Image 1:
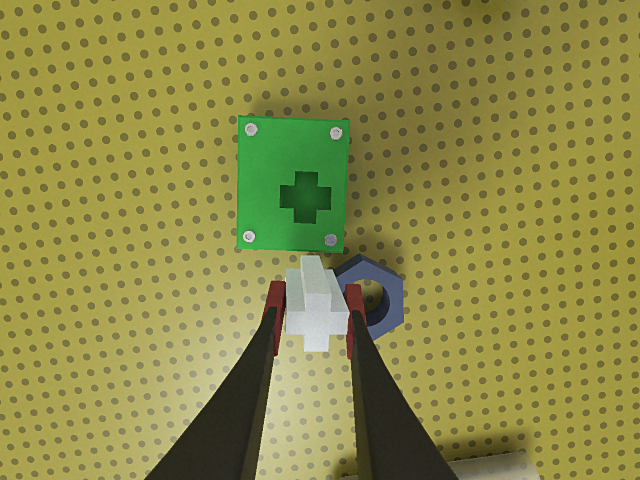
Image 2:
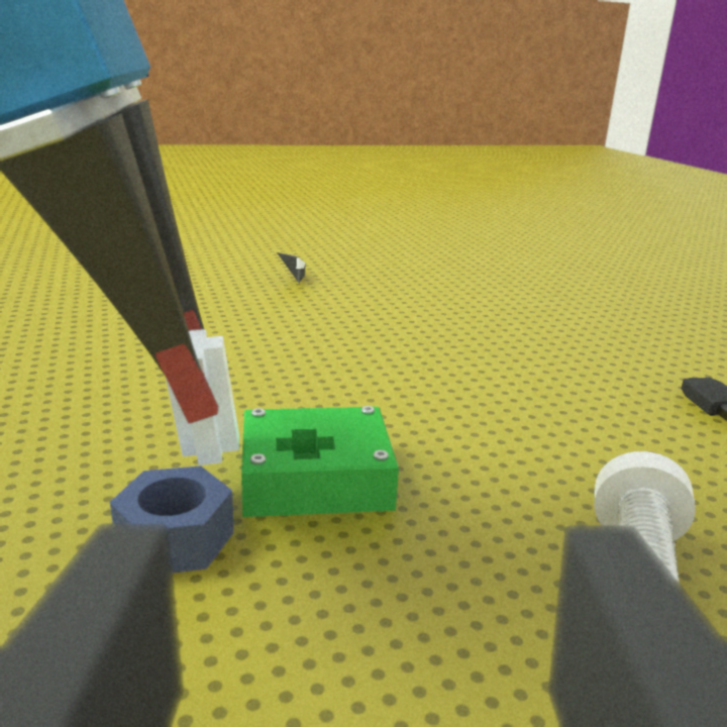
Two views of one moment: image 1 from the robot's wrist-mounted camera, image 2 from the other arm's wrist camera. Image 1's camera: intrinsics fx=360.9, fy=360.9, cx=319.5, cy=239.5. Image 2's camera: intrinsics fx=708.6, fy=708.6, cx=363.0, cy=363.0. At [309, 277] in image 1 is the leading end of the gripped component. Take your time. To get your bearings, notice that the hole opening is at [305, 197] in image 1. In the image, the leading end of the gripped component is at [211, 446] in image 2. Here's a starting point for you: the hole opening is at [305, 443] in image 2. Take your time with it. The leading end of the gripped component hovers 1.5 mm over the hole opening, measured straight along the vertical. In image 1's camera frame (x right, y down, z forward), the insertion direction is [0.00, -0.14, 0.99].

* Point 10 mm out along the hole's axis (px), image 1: [304, 198]
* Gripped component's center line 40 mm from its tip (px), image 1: [317, 322]
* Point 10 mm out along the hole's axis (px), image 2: [305, 418]
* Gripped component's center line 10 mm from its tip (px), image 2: [207, 423]
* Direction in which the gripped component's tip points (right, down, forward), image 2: [0.04, 0.86, 0.51]
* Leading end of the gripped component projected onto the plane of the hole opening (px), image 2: [211, 450]
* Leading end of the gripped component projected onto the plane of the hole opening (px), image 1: [309, 276]
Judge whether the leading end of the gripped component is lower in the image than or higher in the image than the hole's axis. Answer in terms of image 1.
Lower
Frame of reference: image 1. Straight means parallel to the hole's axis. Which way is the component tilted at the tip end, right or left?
Left
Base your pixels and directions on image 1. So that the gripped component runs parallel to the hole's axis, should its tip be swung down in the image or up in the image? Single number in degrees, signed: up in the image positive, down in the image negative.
-6
